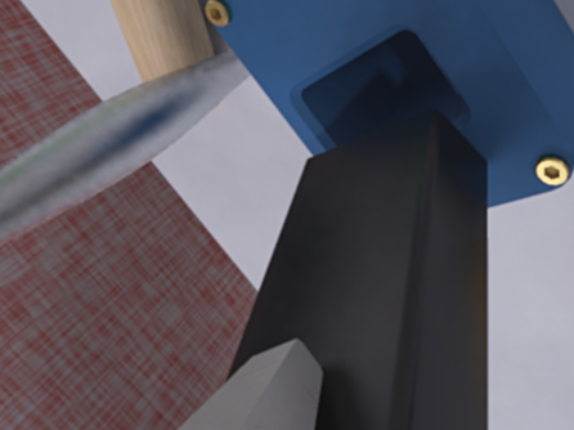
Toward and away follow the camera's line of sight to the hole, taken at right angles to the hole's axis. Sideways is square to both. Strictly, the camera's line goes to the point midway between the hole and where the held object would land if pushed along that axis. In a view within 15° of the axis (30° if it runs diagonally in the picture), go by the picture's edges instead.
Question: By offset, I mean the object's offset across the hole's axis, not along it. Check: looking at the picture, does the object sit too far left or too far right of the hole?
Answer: Too far right
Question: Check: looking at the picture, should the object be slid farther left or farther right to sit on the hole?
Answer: Farther left
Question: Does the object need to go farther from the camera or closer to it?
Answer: Closer to the camera, by 4.0 mm.
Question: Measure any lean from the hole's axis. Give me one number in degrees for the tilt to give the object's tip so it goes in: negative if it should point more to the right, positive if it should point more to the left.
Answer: -20°
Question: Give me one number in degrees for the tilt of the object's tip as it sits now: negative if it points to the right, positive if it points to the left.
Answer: +20°
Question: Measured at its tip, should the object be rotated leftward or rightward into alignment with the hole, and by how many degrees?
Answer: Rightward, 20°
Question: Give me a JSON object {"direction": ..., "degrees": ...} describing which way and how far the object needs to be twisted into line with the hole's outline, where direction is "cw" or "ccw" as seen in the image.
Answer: {"direction": "ccw", "degrees": 5}
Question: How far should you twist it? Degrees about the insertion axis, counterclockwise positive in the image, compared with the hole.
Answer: +5
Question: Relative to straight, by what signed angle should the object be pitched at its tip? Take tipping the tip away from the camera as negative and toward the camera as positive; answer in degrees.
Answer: -5°
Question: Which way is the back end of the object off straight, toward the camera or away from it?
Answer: Away from the camera, by 5°.
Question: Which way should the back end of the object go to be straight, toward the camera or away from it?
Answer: Toward the camera, by 5°.
